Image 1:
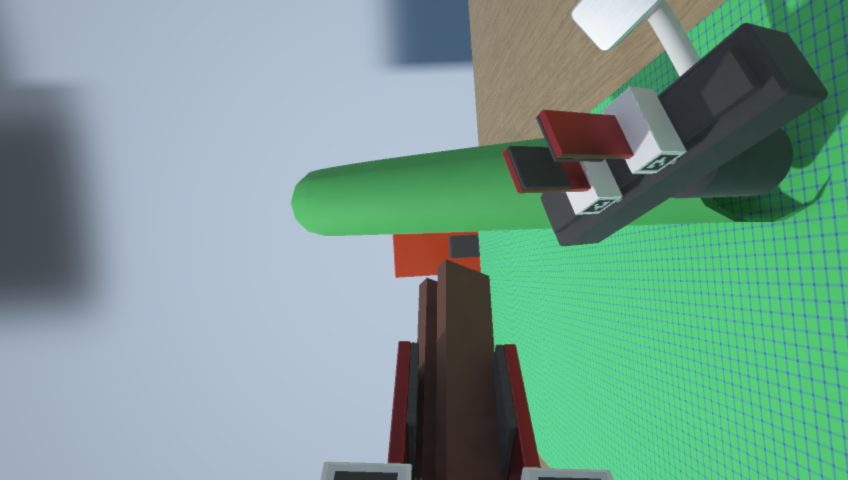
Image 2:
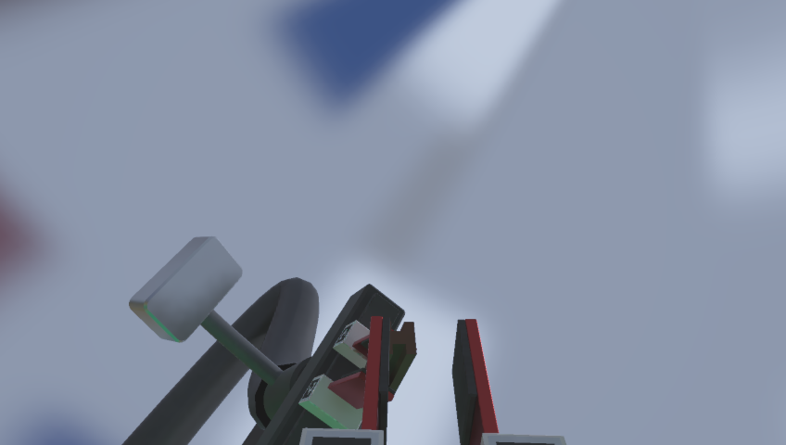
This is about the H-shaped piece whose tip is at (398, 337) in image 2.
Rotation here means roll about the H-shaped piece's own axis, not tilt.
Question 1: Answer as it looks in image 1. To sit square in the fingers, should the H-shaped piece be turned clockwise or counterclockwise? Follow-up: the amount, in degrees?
Counterclockwise, 30°

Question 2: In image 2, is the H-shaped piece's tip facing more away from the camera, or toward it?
Toward

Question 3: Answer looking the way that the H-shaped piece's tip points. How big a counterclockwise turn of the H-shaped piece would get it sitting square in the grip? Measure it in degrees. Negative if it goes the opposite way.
30

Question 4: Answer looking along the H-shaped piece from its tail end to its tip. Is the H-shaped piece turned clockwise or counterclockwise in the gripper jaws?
Clockwise
